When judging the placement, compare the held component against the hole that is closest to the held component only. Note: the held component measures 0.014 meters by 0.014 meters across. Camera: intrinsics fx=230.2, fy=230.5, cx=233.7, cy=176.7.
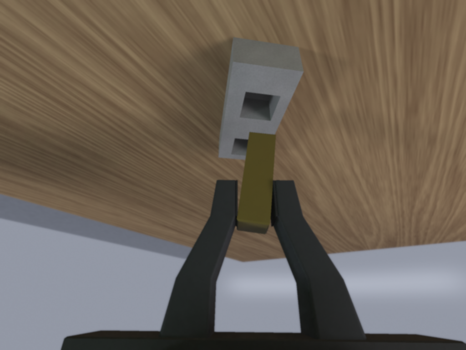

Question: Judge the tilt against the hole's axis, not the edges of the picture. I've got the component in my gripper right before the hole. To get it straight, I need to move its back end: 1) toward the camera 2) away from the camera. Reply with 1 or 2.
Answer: 2
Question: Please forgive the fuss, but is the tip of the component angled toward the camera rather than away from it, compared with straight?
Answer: No
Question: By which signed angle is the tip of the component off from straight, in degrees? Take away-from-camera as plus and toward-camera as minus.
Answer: +3°
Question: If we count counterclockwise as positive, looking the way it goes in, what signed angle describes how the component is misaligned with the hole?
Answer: 9°
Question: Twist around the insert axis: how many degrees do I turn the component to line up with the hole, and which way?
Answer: 9°, clockwise
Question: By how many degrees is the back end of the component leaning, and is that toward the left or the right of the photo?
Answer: 7°, toward the left.
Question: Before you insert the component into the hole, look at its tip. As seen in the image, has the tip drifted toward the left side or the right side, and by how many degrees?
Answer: The right side, 7 degrees
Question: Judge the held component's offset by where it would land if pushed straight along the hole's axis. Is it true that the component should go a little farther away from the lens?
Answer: No
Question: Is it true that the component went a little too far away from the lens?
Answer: Yes
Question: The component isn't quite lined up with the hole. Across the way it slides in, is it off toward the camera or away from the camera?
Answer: away
